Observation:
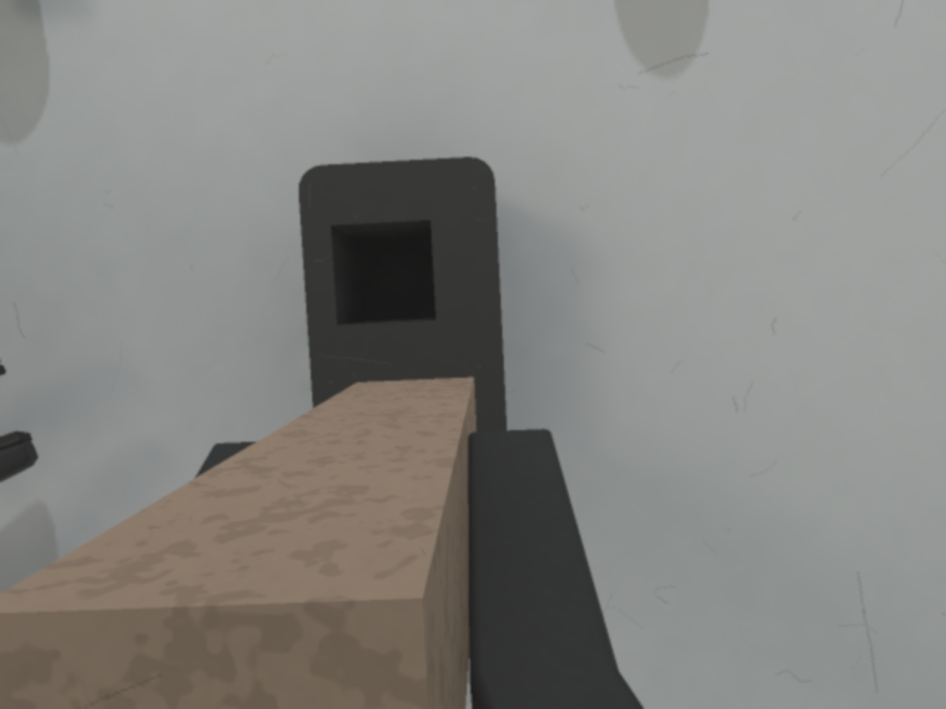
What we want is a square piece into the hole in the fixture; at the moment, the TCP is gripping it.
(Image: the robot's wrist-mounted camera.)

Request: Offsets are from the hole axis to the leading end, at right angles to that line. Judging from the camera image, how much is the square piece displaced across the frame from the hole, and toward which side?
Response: 8.6 mm toward the right
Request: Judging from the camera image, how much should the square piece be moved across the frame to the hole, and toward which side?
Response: 8.6 mm toward the left
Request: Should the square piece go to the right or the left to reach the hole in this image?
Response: The left
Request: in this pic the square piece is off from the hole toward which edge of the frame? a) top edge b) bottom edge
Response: b
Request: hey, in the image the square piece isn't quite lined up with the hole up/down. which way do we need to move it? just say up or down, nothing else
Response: up
